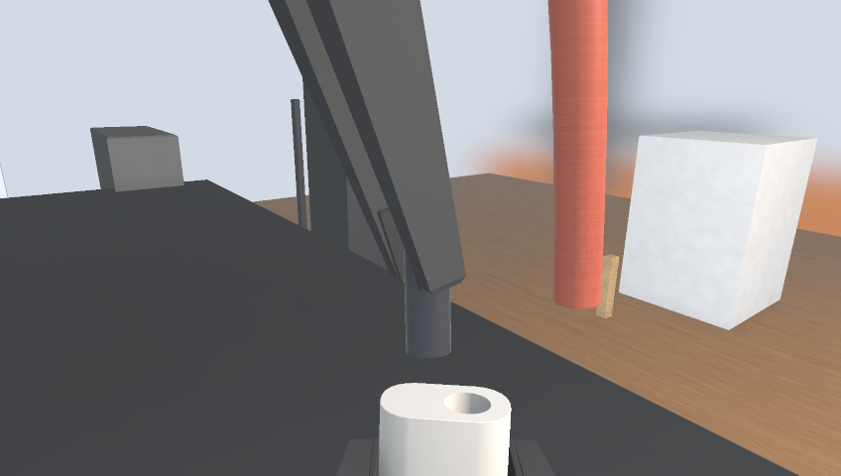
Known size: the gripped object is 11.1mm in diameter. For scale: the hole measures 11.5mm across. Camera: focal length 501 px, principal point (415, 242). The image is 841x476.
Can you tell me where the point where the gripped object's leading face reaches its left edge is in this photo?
(406, 350)
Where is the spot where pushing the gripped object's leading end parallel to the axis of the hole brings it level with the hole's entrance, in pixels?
(427, 399)
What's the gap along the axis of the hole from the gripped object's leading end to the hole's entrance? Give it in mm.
13 mm
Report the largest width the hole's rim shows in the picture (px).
47 px
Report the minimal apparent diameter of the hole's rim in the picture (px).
21 px
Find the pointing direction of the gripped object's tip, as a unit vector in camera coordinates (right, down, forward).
[0.02, 0.99, 0.10]
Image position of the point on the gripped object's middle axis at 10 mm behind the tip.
(427, 310)
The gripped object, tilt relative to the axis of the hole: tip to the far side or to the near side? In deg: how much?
near side, 2 degrees
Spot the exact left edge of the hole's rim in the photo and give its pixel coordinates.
(444, 401)
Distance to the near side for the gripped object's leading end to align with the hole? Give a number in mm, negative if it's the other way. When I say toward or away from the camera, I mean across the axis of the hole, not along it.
0
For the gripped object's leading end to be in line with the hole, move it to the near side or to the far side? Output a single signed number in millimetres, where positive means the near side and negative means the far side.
0
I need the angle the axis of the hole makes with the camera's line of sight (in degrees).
65 degrees
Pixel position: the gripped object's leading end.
(428, 350)
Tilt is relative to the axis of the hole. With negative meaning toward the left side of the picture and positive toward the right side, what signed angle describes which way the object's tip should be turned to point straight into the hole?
-3°
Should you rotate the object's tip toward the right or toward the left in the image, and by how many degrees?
Toward the left, 3°
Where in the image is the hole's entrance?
(467, 402)
